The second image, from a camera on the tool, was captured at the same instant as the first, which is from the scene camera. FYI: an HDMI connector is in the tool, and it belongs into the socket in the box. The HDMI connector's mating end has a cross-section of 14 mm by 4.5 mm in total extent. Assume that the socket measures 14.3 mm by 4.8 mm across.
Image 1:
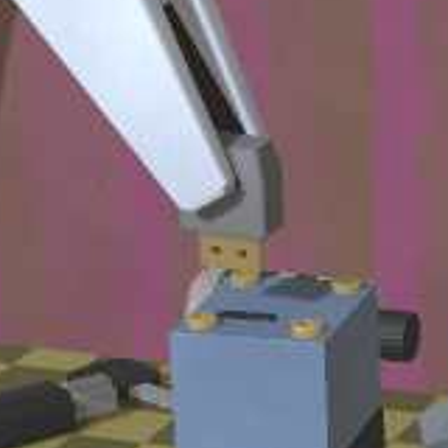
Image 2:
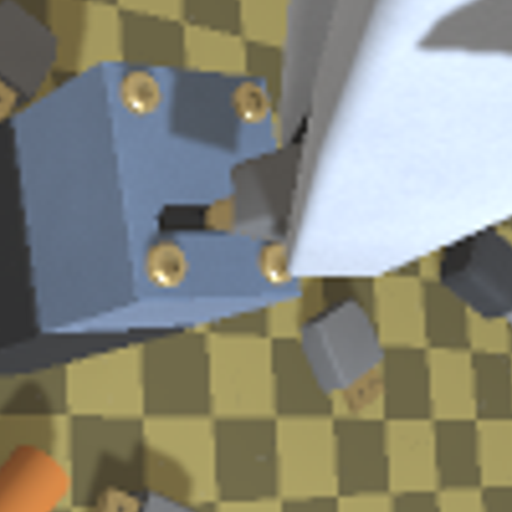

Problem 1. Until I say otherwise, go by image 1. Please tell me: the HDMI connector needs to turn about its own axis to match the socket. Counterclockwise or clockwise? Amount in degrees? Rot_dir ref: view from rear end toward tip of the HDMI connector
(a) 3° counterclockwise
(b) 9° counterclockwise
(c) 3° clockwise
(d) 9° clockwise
b
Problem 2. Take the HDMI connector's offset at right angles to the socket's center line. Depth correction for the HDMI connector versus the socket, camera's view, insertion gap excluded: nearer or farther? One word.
farther
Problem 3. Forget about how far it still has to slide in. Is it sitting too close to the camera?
Yes
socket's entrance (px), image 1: (246, 315)
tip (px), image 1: (235, 266)
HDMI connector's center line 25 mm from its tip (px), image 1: (228, 155)
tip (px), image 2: (240, 220)
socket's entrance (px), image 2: (193, 219)
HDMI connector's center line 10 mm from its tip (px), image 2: (286, 207)
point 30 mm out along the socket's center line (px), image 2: (323, 168)
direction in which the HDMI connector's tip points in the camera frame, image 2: [-0.54, 0.09, 0.84]
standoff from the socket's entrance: 12 mm
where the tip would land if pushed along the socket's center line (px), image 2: (191, 238)
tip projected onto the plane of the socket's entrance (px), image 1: (237, 320)
